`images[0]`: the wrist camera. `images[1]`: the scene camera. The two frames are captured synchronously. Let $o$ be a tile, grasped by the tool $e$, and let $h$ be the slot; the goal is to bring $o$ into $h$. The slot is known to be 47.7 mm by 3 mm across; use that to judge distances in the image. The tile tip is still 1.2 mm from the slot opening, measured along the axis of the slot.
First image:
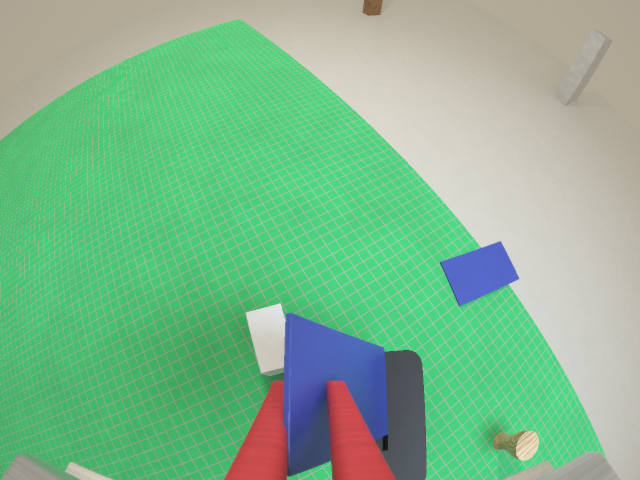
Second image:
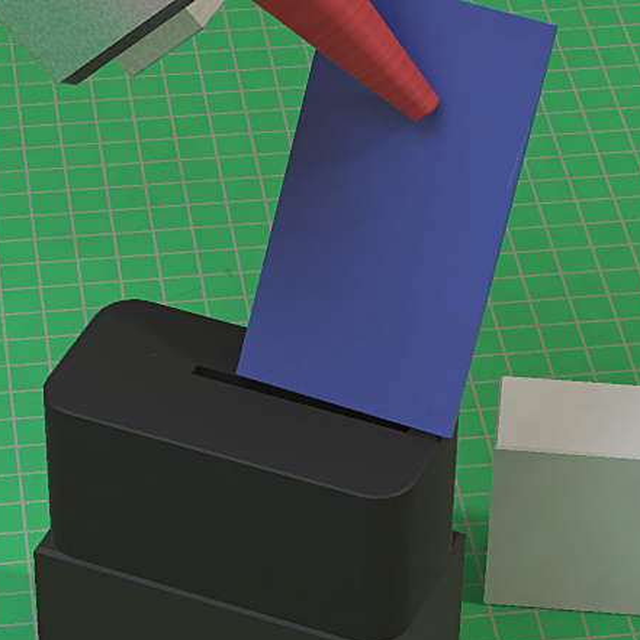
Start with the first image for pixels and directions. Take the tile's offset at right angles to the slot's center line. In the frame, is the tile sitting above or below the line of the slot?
Above

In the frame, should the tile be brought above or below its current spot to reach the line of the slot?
Below
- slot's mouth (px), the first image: [384, 408]
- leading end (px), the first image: [384, 390]
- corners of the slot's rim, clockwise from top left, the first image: [379, 364], [385, 364], [388, 450], [382, 451]
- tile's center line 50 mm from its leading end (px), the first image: [343, 393]
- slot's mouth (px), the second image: [300, 398]
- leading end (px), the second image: [343, 406]
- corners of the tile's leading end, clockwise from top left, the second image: [235, 374], [239, 373], [452, 438], [449, 439]
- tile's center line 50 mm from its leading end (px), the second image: [402, 169]
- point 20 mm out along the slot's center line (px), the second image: [301, 322]
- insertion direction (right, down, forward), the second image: [-0.03, 0.77, 0.64]
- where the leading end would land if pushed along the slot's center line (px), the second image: [342, 410]
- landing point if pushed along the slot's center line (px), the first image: [383, 390]
